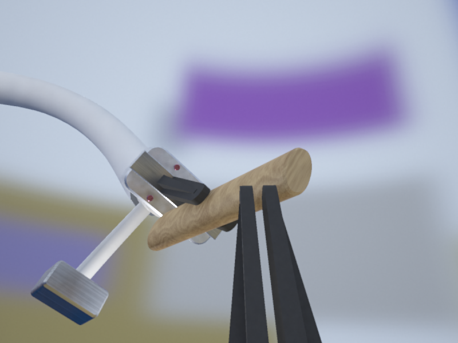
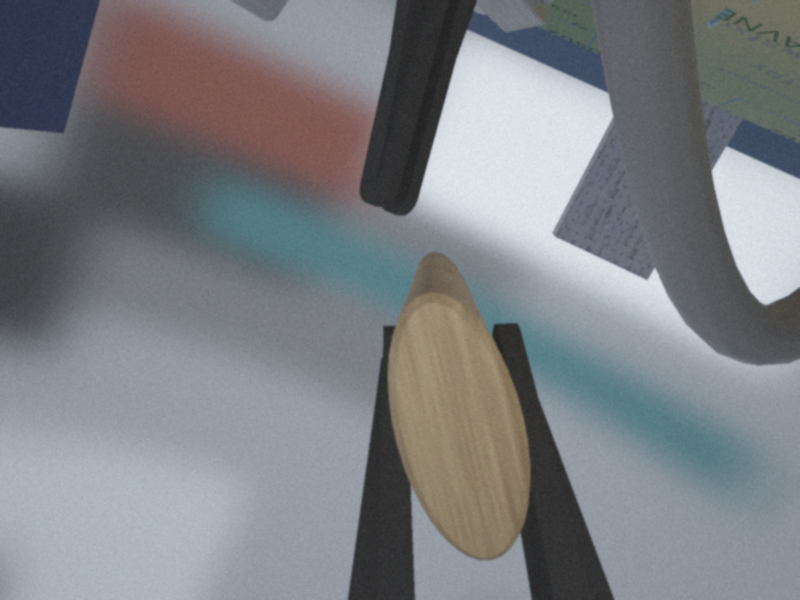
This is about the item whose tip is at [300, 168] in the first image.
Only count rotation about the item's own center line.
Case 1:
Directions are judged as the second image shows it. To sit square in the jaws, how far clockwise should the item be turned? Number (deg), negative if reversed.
13

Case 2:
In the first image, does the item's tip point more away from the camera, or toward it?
toward

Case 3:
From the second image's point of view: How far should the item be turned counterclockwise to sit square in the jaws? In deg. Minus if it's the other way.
-13

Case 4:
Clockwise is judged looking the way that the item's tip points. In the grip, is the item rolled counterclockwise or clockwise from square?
counterclockwise
